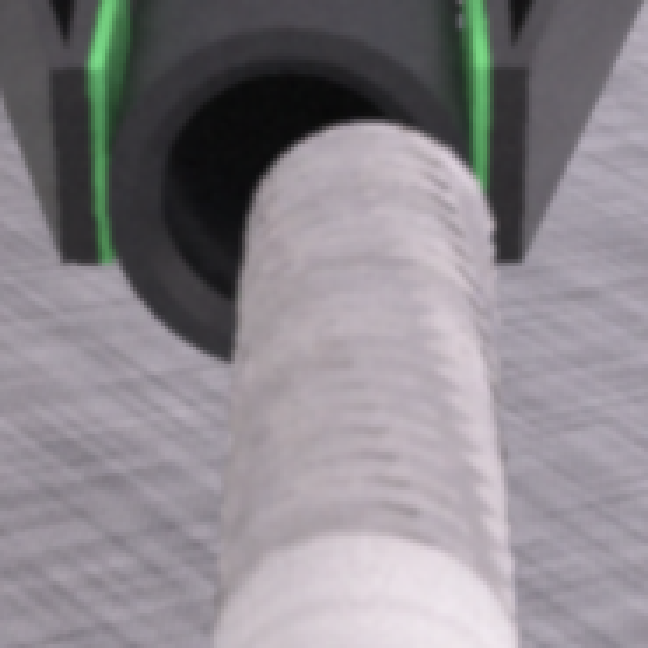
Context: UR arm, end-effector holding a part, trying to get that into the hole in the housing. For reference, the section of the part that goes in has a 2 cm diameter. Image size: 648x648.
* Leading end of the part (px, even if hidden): [368, 235]
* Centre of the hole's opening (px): [289, 207]
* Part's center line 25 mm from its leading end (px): [367, 382]
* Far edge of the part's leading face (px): [365, 337]
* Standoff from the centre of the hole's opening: 0.6 cm
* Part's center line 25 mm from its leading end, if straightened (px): [369, 380]

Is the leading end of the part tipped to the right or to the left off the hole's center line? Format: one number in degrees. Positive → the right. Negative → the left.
0

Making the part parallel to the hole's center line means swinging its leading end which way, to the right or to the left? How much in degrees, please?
0°

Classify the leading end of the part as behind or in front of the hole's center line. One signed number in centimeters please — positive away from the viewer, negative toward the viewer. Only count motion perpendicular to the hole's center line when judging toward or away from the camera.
-0.1

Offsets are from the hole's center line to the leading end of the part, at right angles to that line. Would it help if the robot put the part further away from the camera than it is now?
Yes

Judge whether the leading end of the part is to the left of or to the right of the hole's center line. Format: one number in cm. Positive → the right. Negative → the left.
0.6

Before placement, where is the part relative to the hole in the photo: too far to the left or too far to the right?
It's too far to the right.
